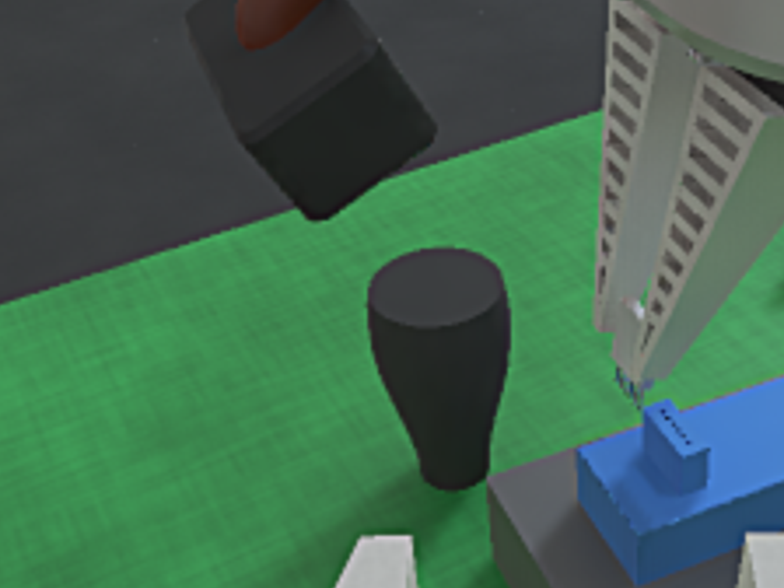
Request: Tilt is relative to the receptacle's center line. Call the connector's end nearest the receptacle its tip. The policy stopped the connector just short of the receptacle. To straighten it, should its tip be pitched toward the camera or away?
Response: Its tip should be pitched away from the camera.
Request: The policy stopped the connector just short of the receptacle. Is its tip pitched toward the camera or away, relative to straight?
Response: Its tip is pitched toward the camera.
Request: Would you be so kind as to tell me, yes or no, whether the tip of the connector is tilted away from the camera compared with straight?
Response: No
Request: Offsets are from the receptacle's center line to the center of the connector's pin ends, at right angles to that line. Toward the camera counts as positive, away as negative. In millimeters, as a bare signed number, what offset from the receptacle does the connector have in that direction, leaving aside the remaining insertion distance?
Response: -11.2
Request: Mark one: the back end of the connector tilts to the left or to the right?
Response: right
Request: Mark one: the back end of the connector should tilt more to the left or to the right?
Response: left
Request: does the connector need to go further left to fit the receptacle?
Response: no
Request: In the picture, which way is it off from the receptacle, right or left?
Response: left
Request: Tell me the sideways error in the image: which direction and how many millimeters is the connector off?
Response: Left, 12.4 mm
